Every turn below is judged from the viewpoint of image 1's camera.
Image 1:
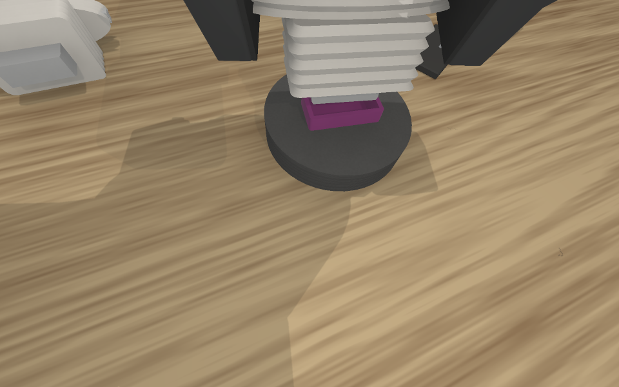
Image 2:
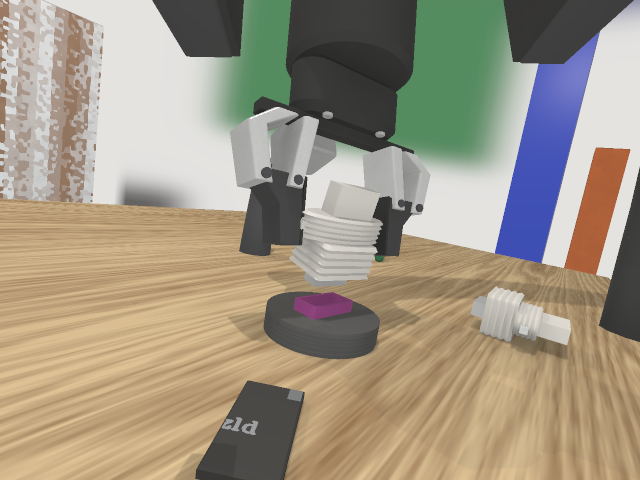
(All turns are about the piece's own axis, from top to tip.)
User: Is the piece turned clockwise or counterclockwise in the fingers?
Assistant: counterclockwise

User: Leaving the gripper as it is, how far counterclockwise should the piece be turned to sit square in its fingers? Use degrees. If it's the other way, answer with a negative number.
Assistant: -8.3
